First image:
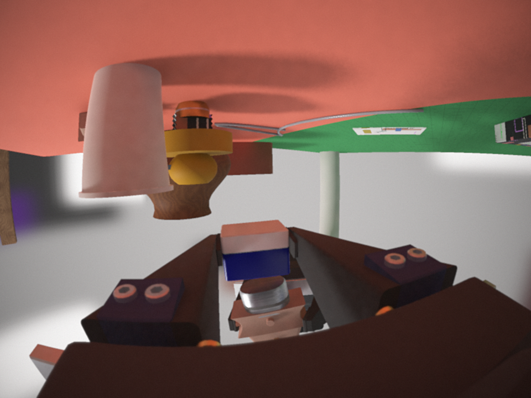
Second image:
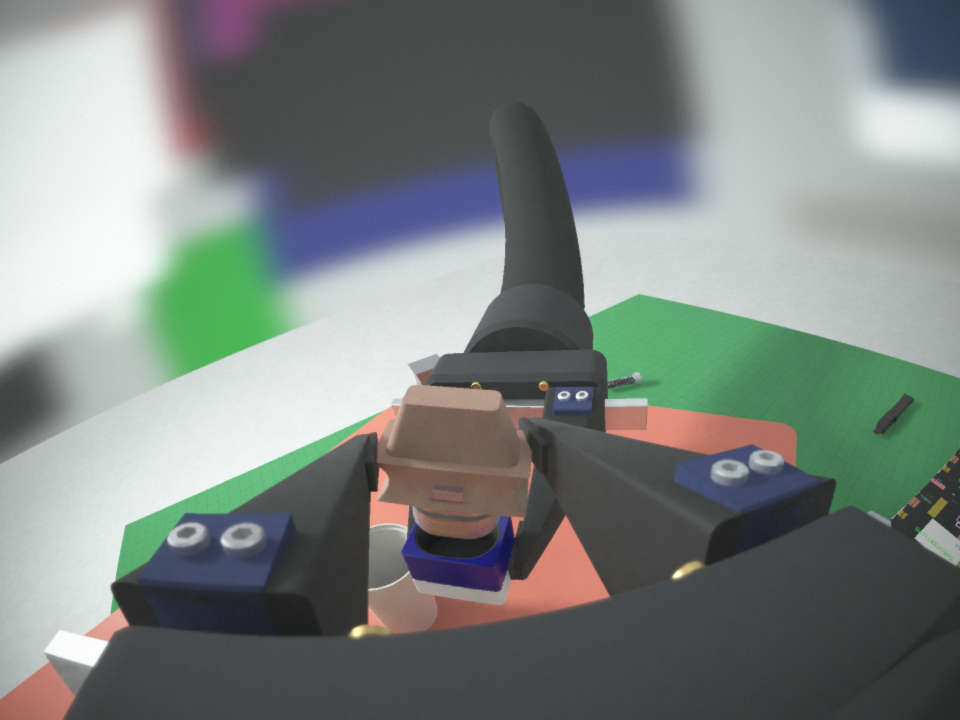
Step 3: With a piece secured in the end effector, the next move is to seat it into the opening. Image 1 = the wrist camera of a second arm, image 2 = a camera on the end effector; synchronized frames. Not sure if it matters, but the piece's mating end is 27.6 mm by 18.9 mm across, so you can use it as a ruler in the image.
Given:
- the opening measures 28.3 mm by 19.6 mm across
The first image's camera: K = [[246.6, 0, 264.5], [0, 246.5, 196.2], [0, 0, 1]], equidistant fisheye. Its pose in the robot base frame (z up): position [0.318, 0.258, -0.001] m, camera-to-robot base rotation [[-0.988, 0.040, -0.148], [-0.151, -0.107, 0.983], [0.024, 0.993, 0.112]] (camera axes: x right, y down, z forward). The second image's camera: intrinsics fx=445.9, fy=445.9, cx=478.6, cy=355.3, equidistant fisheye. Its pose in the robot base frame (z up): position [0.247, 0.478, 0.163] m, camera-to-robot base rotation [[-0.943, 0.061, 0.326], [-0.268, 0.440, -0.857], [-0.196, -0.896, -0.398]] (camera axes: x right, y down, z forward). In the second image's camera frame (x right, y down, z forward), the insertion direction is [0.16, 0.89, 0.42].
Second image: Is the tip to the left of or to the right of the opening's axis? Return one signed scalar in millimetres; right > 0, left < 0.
1.7

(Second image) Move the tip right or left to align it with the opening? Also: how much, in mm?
Left, 1.7 mm

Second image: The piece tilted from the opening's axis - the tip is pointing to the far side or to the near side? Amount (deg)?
Far side, 4°

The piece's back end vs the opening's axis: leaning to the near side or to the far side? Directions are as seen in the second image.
Near side

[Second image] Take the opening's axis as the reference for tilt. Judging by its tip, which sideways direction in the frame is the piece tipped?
Left

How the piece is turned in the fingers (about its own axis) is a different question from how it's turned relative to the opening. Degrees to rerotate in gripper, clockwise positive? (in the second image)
-18°

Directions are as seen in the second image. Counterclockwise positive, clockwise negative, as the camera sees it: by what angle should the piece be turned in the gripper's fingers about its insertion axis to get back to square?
18°

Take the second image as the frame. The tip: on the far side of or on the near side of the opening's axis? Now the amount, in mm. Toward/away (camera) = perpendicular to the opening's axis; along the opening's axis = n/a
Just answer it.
Near side, 3.0 mm

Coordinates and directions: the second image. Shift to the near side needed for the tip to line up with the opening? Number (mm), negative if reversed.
-3.0

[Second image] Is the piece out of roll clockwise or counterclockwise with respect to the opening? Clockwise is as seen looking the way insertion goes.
Counterclockwise
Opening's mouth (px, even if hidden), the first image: (255, 268)
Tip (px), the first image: (261, 284)
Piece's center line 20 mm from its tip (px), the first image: (269, 311)
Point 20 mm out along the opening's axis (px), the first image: (258, 299)
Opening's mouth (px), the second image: (456, 533)
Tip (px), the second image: (456, 516)
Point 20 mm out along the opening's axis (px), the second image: (444, 491)
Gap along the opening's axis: 11.0 mm
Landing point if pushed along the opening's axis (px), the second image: (462, 538)
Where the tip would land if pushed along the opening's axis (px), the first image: (260, 267)
